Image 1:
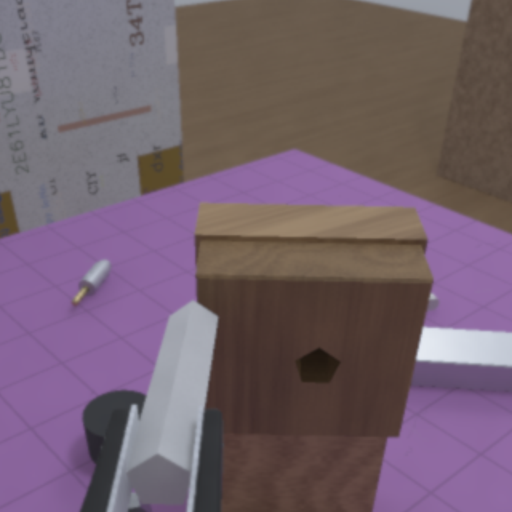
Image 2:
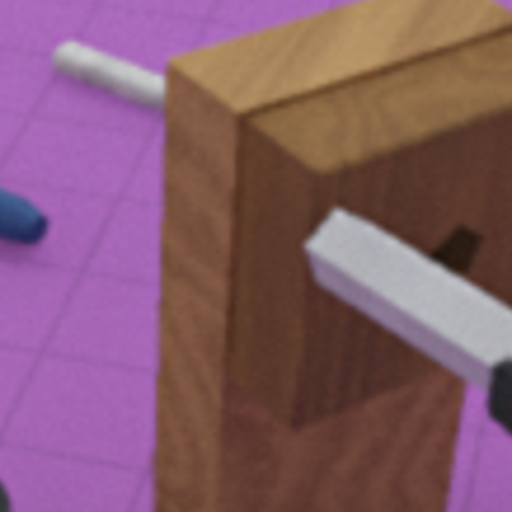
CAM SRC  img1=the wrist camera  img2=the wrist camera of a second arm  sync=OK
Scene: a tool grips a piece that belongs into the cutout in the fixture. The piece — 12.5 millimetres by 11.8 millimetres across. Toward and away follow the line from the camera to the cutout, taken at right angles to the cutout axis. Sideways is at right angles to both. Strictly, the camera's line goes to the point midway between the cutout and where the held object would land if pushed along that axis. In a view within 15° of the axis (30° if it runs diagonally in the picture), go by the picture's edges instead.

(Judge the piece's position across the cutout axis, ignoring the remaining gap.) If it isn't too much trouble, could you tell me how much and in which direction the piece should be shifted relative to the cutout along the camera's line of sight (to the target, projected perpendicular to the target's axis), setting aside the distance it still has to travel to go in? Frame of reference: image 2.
37 mm away from the camera

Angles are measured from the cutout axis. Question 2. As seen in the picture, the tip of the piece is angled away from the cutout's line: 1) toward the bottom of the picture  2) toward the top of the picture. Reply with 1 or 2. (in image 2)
1

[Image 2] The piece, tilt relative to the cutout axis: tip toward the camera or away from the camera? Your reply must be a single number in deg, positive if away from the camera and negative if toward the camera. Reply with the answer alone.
5

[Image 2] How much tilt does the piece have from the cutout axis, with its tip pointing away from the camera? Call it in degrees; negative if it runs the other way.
5
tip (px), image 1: [194, 323]
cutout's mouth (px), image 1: [317, 367]
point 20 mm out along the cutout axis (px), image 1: [321, 412]
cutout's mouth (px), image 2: [454, 256]
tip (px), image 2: [336, 245]
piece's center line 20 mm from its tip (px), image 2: [415, 295]
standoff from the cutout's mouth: 7 mm
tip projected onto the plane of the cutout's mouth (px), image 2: [312, 226]
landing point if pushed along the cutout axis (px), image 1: [196, 310]
